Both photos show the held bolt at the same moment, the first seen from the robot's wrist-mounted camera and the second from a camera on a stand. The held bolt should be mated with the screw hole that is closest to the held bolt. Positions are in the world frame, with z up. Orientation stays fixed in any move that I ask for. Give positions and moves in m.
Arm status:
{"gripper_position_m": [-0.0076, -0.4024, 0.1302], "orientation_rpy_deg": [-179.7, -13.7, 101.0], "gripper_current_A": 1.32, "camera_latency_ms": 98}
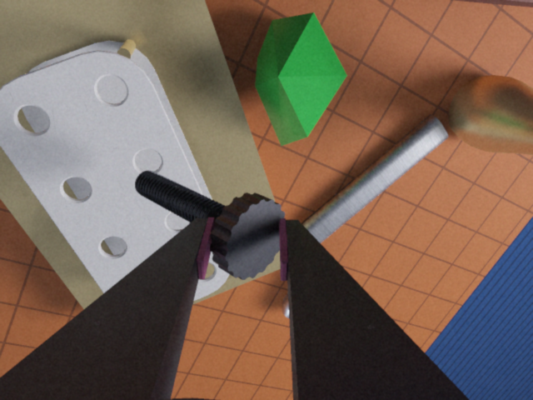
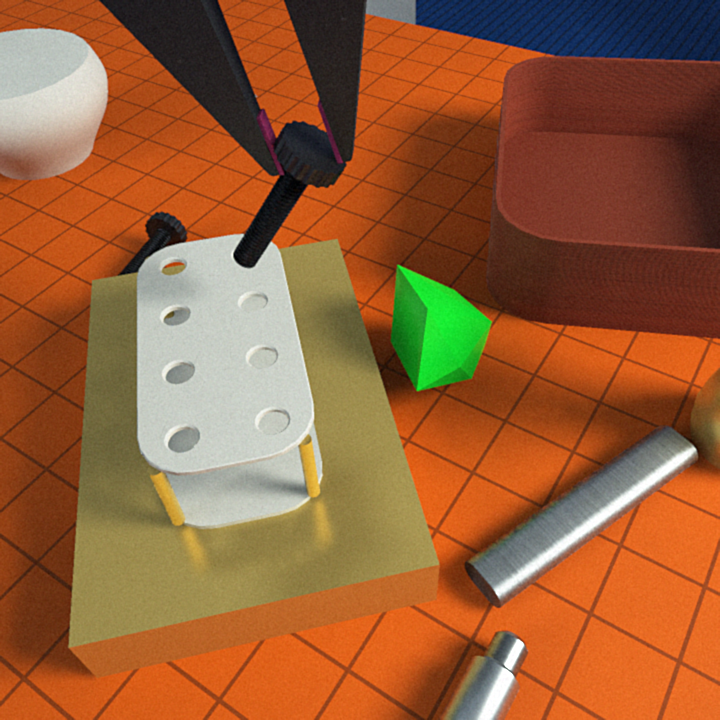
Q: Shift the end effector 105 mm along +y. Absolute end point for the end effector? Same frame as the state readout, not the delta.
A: [-0.0076, -0.2974, 0.1302]
